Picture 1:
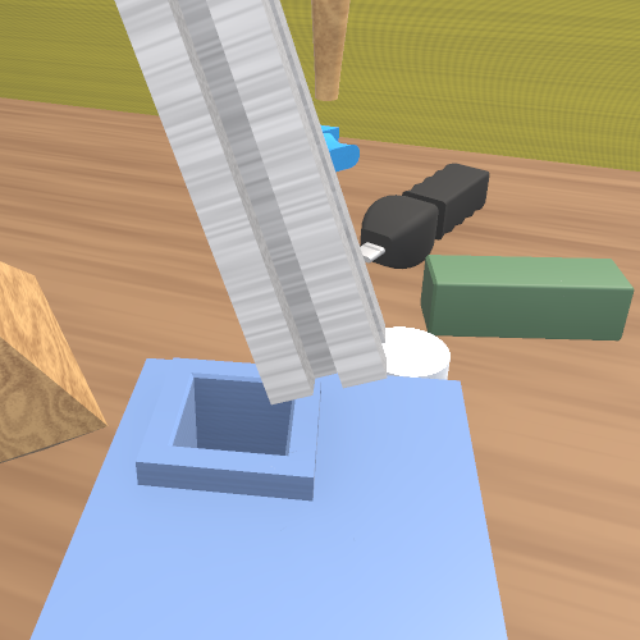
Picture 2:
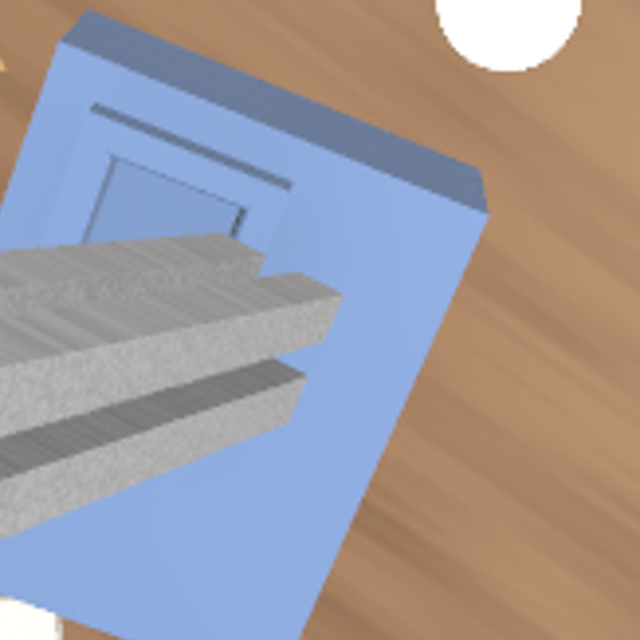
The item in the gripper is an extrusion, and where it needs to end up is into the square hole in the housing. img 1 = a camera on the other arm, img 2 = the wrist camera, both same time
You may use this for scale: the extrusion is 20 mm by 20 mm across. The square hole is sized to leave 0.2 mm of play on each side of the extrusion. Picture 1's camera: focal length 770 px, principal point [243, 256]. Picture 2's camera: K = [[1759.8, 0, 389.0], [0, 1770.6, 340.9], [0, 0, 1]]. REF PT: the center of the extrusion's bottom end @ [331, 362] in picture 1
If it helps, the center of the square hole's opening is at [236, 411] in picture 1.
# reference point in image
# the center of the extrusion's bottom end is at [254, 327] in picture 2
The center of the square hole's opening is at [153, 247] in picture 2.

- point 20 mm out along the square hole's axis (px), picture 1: [234, 322]
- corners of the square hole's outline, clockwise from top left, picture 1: [193, 374], [293, 382], [285, 453], [171, 443]
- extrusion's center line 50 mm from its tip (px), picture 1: [235, 92]
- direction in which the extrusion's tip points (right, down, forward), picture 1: [0.34, 0.90, 0.29]
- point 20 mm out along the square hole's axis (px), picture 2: [135, 291]
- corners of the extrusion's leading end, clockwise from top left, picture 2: [221, 232], [344, 294], [288, 422], [168, 359]
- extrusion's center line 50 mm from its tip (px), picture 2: [103, 363]
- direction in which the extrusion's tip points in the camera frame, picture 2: [0.27, -0.09, 0.96]
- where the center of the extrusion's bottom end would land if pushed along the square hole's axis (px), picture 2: [261, 296]
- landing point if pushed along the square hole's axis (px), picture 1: [327, 422]
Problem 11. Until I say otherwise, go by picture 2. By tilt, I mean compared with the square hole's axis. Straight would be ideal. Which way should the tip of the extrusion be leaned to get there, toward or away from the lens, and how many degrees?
Toward the lens, 9°
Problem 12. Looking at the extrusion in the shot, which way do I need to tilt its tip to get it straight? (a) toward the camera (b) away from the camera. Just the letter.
a
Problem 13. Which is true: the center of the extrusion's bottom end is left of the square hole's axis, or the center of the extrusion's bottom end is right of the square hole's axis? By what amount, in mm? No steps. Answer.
right, 17.2 mm
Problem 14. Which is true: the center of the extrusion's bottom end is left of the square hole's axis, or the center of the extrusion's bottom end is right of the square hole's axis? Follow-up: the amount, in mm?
right, 17.2 mm
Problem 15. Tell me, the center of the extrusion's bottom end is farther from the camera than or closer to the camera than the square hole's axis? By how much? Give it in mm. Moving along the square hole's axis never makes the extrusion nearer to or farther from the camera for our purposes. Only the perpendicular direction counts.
farther, 2.3 mm
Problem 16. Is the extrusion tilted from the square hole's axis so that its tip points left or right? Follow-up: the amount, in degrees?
right, 20°
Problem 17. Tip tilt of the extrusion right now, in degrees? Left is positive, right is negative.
-20°
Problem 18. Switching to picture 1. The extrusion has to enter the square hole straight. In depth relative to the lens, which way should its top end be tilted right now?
Toward the lens
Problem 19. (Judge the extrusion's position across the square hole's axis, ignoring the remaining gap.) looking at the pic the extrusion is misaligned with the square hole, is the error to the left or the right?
to the right
